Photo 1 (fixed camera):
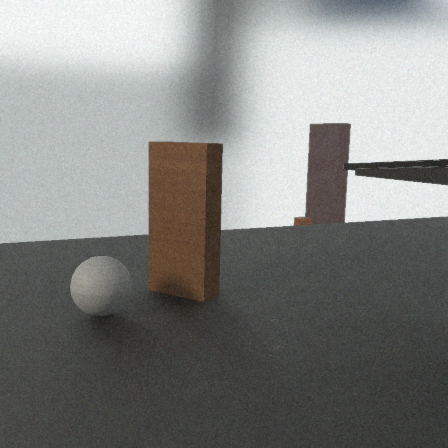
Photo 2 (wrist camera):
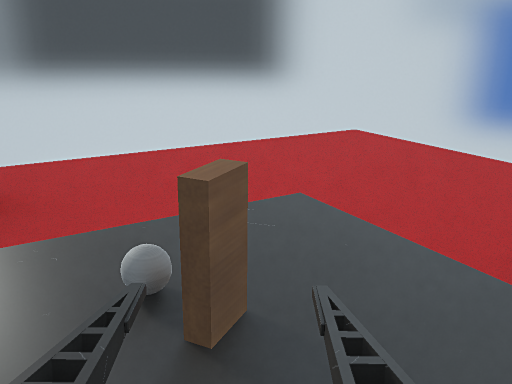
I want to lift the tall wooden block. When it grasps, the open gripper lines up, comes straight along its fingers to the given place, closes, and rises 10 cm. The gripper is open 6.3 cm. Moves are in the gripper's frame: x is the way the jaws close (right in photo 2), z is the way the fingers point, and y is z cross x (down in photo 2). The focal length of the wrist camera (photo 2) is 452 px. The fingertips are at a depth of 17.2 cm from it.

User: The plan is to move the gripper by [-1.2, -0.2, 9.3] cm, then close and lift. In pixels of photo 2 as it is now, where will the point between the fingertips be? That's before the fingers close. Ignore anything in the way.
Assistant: [217, 204]

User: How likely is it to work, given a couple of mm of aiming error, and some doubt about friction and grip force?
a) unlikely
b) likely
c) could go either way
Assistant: a

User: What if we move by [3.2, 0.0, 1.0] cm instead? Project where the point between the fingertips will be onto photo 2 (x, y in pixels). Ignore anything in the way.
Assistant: [310, 278]

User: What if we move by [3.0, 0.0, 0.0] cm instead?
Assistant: [308, 290]

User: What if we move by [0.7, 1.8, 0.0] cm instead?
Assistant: [248, 329]

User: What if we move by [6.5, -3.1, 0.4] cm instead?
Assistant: [405, 211]

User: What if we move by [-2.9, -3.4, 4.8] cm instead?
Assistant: [171, 171]

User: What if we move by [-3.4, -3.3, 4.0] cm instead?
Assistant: [157, 176]

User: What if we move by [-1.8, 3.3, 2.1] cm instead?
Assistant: [191, 330]
